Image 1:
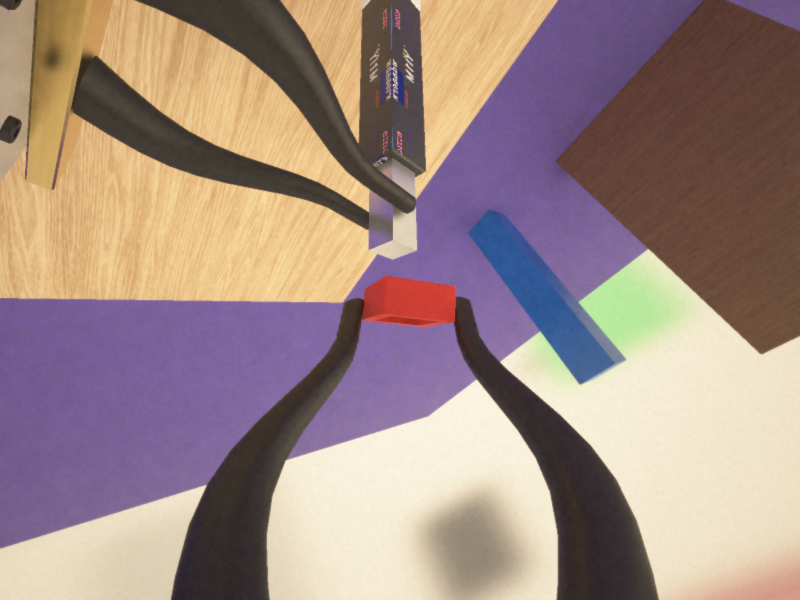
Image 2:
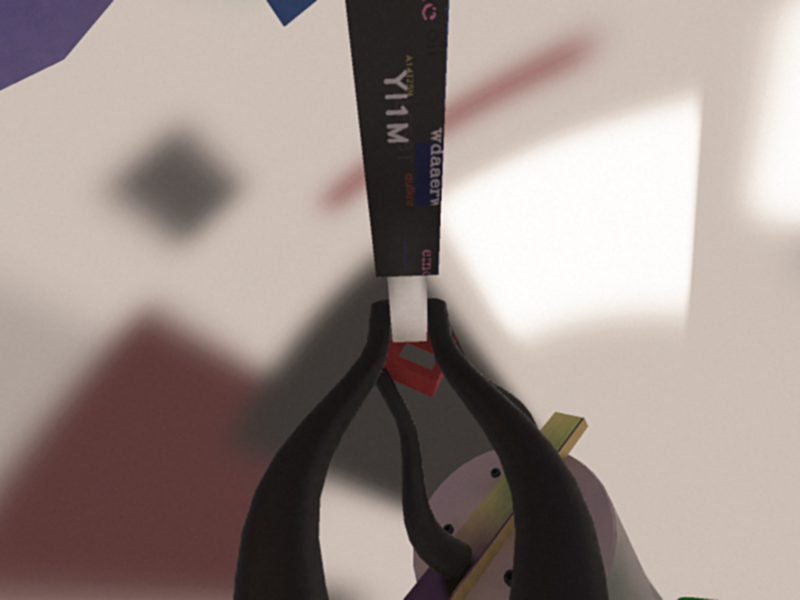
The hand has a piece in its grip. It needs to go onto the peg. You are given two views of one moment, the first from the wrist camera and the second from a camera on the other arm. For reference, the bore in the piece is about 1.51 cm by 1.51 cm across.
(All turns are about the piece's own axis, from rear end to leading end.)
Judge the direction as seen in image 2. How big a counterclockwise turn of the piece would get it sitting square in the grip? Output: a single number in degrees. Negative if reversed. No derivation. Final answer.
-22
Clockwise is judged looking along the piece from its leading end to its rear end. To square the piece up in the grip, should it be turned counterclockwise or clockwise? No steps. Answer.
clockwise
